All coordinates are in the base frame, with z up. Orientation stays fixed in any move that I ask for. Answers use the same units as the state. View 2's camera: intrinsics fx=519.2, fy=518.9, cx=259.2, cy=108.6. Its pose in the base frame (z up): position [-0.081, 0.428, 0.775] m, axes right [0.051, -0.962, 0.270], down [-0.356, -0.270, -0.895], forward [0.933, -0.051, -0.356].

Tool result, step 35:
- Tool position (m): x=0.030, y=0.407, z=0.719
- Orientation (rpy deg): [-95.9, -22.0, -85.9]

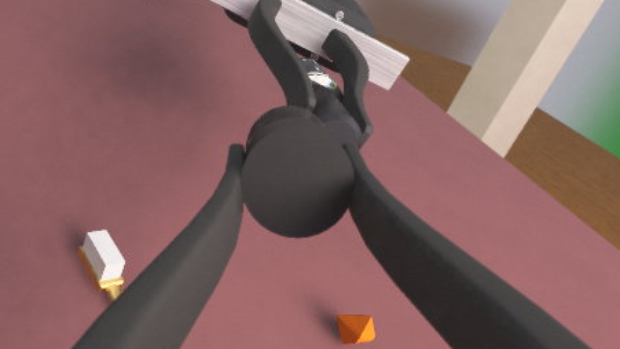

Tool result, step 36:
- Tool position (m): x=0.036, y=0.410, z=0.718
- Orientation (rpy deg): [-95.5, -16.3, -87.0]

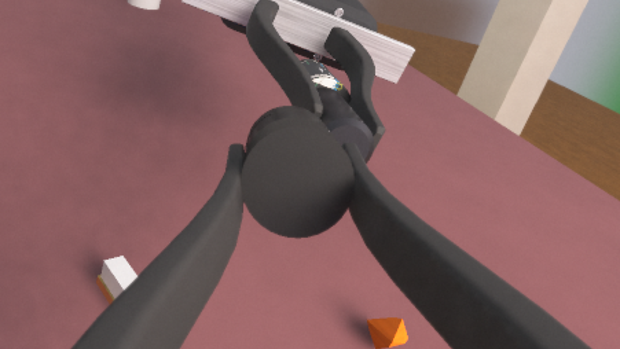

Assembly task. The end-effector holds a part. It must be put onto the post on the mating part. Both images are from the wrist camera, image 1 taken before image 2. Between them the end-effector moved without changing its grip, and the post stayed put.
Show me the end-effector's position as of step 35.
x=0.030, y=0.407, z=0.719

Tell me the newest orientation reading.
[-95.5, -16.3, -87.0]
